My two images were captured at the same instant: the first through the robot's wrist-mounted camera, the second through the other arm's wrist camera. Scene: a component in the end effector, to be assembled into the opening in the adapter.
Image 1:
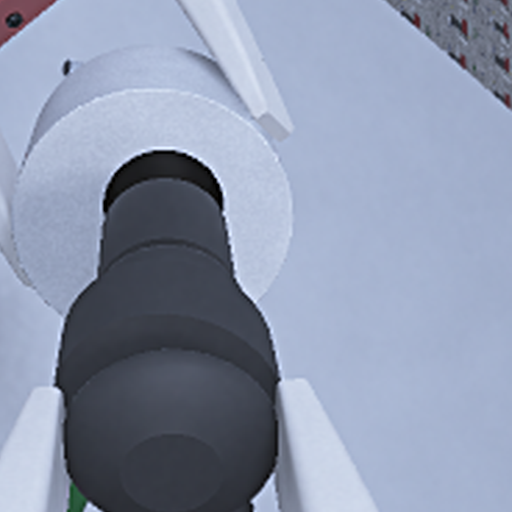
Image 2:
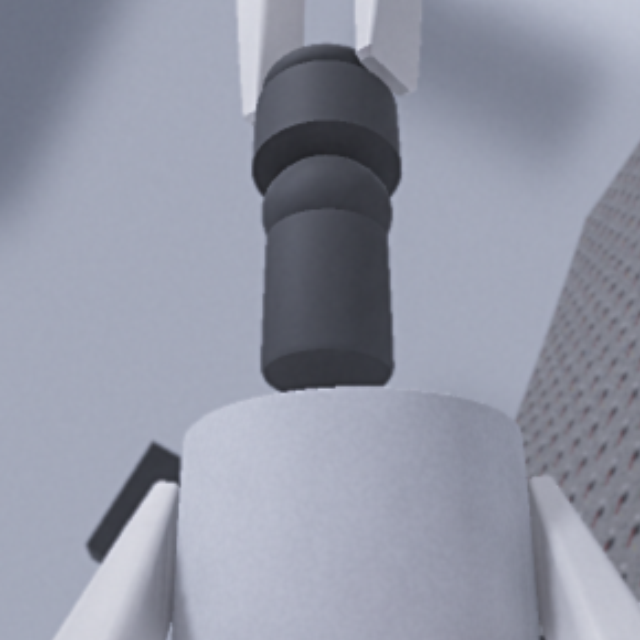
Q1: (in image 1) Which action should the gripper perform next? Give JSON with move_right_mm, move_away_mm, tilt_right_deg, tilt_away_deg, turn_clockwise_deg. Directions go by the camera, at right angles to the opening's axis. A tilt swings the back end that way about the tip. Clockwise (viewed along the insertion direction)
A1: {"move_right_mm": 0.0, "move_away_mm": 0.0, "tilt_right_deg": 0, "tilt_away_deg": 0, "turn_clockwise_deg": 0}
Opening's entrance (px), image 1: (163, 206)
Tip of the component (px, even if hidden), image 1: (164, 234)
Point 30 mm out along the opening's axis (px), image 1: (165, 274)
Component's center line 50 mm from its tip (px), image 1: (168, 378)
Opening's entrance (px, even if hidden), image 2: (327, 449)
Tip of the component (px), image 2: (327, 376)
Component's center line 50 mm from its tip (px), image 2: (326, 151)
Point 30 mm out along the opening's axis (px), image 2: (327, 292)
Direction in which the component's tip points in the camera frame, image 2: [0.00, 0.82, -0.57]
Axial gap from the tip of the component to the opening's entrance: 13.3 mm
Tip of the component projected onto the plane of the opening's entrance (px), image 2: (327, 449)
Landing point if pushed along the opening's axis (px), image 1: (163, 206)
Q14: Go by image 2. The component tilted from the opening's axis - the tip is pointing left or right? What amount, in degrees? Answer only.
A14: 0 degrees
